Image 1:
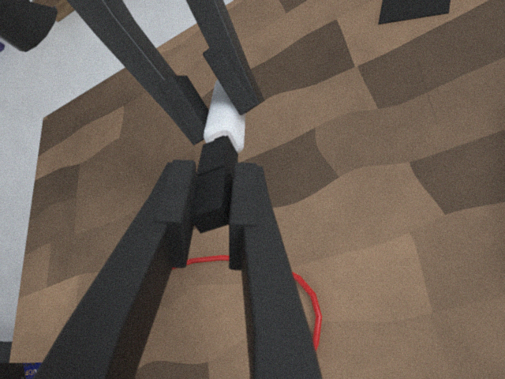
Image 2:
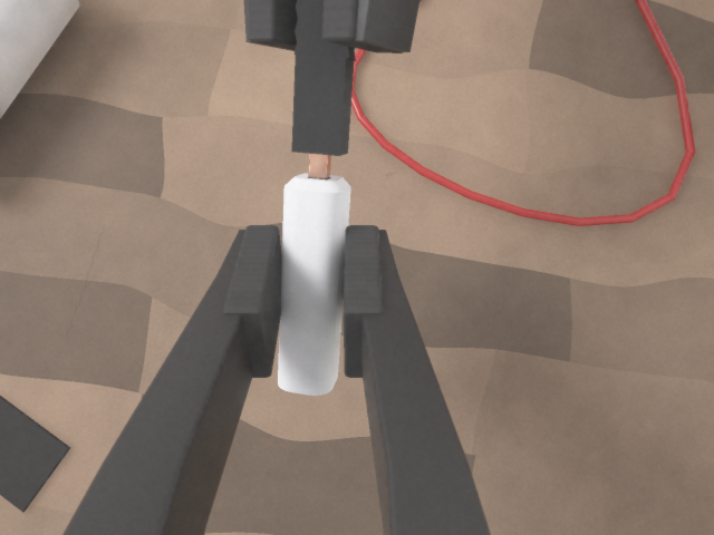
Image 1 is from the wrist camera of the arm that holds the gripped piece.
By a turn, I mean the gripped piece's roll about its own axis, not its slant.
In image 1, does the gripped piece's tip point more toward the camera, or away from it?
away
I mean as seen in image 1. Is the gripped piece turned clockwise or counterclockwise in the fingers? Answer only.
counterclockwise
